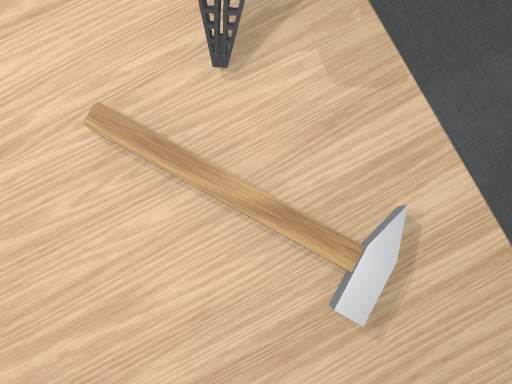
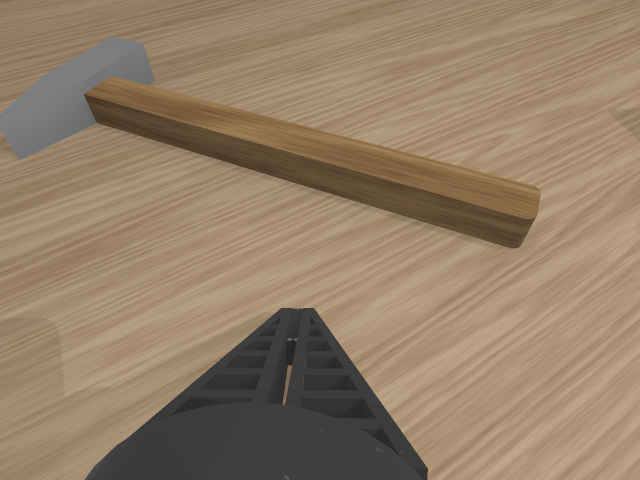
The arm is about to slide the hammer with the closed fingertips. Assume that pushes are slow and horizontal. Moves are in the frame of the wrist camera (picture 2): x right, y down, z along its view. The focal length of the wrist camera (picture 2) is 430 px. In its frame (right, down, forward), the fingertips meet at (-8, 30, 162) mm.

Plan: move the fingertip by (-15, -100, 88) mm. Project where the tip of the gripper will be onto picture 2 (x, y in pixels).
(280, 119)

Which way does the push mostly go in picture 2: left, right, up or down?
up

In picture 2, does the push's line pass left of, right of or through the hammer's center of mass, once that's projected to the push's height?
Right of it

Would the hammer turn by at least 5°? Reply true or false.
true

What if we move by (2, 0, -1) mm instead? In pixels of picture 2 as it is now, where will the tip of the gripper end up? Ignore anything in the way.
(302, 318)

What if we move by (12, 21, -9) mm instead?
(329, 384)
